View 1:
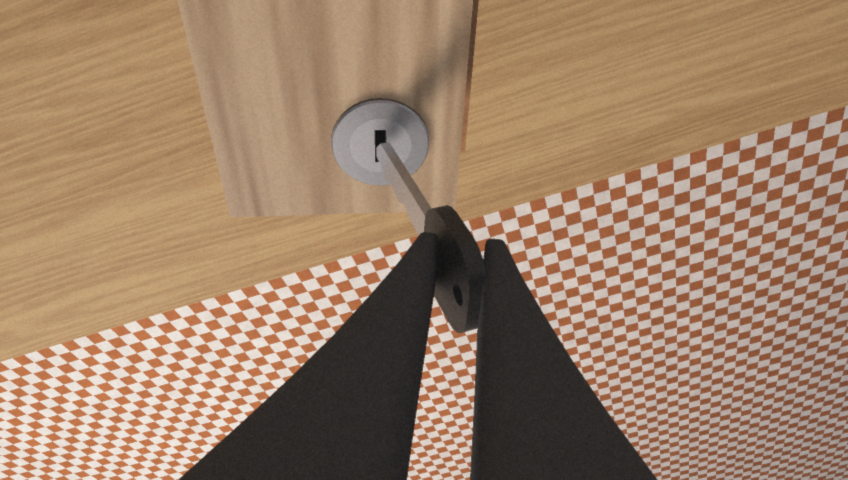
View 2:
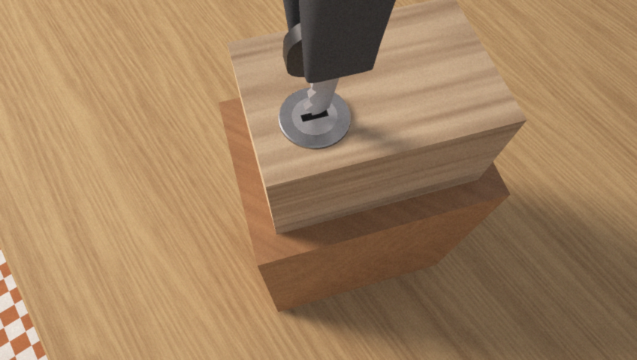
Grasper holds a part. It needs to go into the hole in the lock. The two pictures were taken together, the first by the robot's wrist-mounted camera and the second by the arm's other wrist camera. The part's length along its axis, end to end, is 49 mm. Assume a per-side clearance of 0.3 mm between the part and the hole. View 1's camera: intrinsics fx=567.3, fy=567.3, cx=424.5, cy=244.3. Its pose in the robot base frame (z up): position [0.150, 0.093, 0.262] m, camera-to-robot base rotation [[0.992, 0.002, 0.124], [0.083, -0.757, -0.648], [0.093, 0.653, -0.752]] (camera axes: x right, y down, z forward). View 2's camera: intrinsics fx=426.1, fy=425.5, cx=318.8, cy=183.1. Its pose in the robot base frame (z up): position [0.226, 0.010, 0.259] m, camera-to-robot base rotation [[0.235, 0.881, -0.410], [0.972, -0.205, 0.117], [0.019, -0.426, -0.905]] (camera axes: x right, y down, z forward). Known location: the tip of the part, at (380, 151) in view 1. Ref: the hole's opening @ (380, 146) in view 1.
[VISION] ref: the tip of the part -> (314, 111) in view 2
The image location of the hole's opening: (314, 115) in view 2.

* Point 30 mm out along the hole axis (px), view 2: (315, 43)
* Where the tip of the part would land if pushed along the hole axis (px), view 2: (314, 115)
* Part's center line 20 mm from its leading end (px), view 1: (412, 203)
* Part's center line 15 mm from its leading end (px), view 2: (319, 91)
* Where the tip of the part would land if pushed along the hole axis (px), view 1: (380, 146)
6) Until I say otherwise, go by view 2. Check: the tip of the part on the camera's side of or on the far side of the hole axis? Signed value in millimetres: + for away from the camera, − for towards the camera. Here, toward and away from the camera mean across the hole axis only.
0.0
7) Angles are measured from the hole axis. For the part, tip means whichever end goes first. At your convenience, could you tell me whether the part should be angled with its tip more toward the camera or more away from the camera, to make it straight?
Toward
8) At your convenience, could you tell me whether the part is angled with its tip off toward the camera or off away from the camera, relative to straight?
Away
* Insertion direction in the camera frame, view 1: [-0.09, -0.65, 0.75]
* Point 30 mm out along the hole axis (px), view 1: (386, 232)
